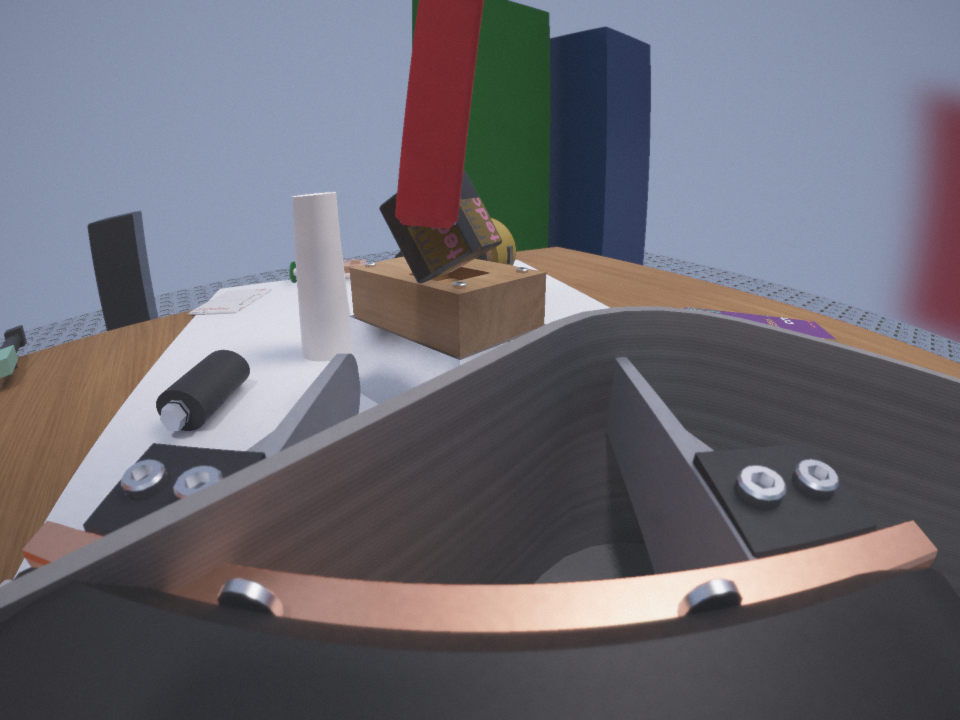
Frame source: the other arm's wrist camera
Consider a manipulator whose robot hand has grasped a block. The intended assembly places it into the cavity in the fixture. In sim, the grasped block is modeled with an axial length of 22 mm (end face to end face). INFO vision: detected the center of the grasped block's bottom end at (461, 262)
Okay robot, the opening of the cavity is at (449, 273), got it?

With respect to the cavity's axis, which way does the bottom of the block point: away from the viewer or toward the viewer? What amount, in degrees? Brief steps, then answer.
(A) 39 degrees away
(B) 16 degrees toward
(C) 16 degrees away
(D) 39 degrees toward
If it were straight, the block would be seen about 79° from end-on
It's seen about 95° from end-on
Its upper end leans 95 - 79 = 16° away from the viewer, so its bottom points toward the viewer
Final answer: B
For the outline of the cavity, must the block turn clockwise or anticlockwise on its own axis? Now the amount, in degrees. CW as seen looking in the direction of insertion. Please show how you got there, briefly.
Across its bottom, its midline runs from (438, 277) to (487, 248)
Matched to the cavity, that would run from (444, 274) to (481, 250)
So it's rolled about 18° anticlockwise
Final answer: clockwise, 18 degrees
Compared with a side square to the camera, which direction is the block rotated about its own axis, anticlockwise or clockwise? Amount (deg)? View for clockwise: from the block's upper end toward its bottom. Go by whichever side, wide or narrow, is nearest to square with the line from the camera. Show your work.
Across its bottom, its midline runs from (438, 277) to (487, 248)
Square to the camera, that would run from (432, 278) to (491, 247)
So it's rolled about 31° clockwise
Final answer: clockwise, 31 degrees
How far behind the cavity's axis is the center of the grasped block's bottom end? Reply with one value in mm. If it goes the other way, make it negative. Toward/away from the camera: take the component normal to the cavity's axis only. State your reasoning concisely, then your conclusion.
Bottom at (461, 262), cavity at (449, 273)
Gap along the axis ≈ 9.4 mm
Pushed straight in, it lands at (462, 299)
Its miss has a component of 25.9 px toward the viewer
Scale that way ≈ 0.84 px/mm
Offset = 25.9 / 0.84 = 30.8 mm
Final answer: -30.8
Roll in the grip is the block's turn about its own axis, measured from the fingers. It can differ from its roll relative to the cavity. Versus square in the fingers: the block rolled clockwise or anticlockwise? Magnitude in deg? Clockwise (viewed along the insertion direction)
clockwise, 26 degrees
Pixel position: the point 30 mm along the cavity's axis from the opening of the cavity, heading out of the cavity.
(447, 178)
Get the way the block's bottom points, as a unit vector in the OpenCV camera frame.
[0.46, 0.88, 0.12]
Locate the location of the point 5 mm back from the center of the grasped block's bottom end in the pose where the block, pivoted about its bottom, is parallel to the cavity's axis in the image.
(461, 243)
